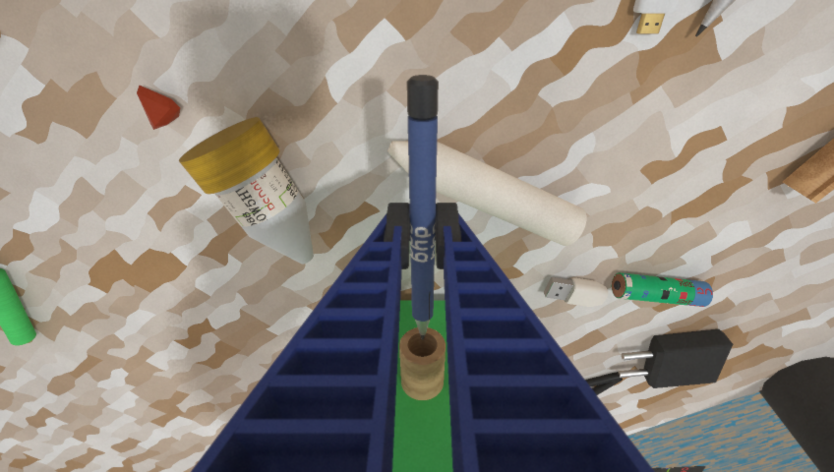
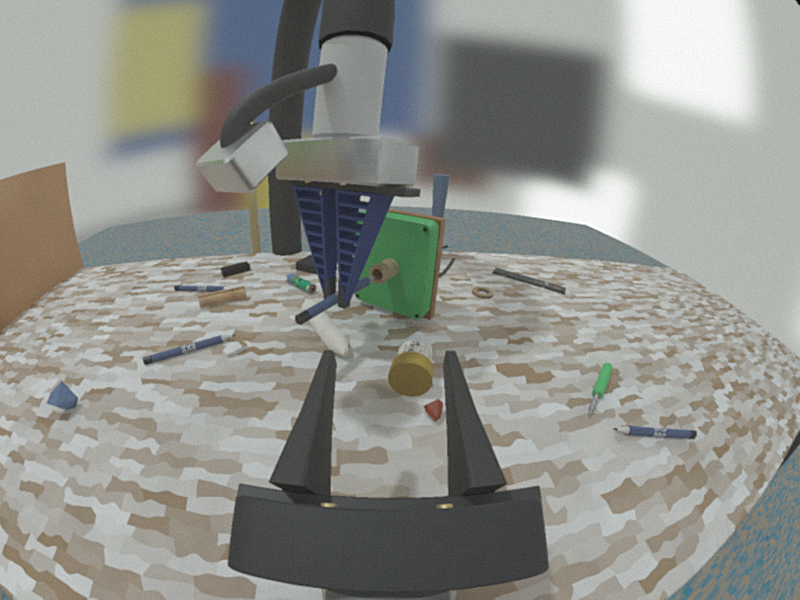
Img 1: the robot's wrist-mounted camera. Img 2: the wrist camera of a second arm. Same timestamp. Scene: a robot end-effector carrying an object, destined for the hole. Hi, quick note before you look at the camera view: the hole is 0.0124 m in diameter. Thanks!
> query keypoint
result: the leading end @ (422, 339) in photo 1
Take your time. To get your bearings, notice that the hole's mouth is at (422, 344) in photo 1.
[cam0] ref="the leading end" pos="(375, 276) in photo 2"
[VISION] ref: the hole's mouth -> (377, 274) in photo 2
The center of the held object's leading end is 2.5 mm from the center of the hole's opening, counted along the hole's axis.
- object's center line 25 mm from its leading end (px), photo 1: (422, 295)
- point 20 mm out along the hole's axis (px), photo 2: (365, 281)
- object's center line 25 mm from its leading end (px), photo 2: (360, 284)
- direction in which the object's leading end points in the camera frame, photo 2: [0.51, -0.39, 0.76]
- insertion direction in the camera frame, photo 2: [0.51, -0.39, 0.77]
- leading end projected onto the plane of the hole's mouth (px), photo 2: (377, 275)
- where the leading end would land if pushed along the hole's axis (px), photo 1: (422, 343)
